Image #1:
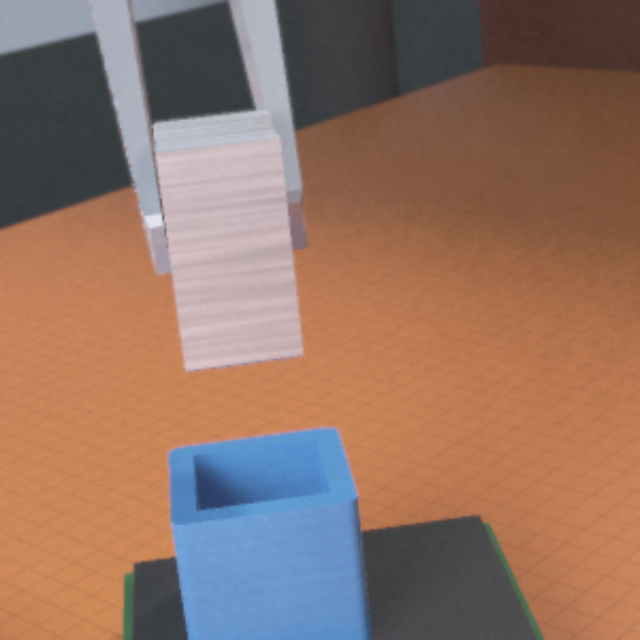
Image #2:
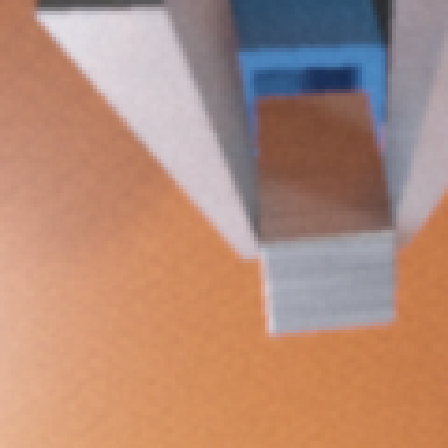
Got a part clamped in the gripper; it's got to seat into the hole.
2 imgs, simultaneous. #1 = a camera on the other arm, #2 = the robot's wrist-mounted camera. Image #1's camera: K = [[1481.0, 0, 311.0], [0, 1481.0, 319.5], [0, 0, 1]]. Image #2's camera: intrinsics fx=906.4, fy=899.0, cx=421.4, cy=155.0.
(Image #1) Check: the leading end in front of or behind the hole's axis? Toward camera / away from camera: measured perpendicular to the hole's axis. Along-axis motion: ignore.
behind
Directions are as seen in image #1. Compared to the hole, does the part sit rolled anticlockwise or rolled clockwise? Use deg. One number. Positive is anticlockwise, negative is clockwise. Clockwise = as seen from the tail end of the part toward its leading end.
1
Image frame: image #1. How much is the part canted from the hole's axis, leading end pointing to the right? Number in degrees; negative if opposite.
0
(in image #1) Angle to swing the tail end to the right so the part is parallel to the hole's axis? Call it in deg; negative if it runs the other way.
0
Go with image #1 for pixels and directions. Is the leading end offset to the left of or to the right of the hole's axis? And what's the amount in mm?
left, 0.5 mm
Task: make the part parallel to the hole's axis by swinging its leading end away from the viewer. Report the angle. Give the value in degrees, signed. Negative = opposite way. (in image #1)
-1
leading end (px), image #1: [240, 344]
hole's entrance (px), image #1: [258, 473]
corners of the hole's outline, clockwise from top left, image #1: [193, 455], [315, 438], [330, 492], [196, 510]
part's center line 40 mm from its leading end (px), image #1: [218, 163]
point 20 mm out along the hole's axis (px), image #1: [248, 386]
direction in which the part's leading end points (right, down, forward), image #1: [0.10, 0.93, 0.35]
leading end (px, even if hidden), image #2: [313, 137]
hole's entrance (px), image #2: [309, 113]
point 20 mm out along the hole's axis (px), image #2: [314, 159]
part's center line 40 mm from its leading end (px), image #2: [328, 260]
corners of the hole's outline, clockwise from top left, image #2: [251, 70], [363, 64], [362, 152], [258, 159]
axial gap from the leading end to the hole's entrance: 25.5 mm
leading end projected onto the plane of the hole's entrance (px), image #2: [306, 78]
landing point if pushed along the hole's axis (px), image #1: [254, 452]
